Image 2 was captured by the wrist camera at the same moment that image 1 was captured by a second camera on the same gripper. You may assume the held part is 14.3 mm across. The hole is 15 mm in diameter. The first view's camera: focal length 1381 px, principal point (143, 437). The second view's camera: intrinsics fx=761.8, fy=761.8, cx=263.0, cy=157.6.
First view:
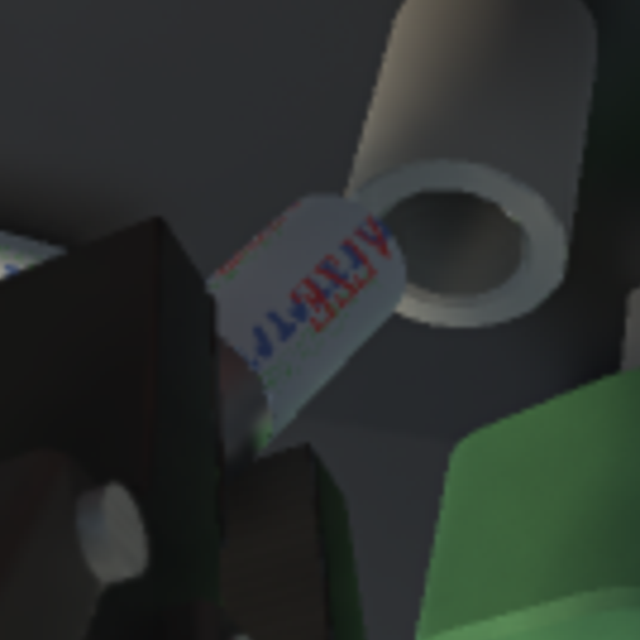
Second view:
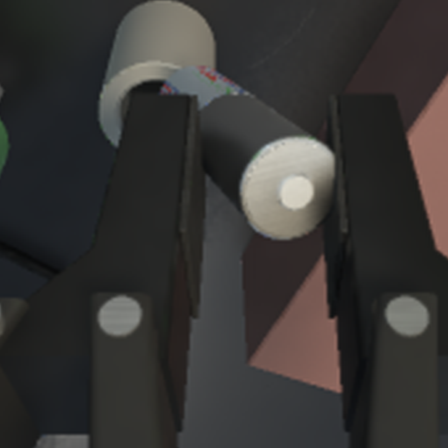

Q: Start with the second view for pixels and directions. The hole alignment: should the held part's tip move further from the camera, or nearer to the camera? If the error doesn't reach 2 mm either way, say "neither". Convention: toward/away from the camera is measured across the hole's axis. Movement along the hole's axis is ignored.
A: further

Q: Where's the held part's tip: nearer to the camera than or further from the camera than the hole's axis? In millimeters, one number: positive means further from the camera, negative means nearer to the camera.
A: -8

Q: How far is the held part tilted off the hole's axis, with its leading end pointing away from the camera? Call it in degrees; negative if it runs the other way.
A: 17

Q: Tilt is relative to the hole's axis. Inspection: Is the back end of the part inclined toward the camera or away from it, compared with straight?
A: The back end is inclined 17° toward the camera.

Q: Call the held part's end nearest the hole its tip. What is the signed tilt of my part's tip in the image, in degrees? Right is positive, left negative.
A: -14°

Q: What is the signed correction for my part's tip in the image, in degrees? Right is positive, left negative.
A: 14°

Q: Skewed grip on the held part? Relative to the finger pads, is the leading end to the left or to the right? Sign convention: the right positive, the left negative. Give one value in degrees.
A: -20
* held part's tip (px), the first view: (342, 258)
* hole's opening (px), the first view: (448, 251)
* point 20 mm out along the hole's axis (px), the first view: (416, 401)
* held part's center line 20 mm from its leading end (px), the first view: (229, 367)
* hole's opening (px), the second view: (156, 115)
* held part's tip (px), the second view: (194, 102)
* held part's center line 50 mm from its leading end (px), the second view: (293, 189)
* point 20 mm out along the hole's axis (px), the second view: (150, 170)
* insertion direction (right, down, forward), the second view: [-0.06, -0.54, 0.84]
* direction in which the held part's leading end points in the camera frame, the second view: [-0.34, -0.29, 0.90]
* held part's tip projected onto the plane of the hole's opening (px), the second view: (195, 83)
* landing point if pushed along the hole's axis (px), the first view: (357, 203)
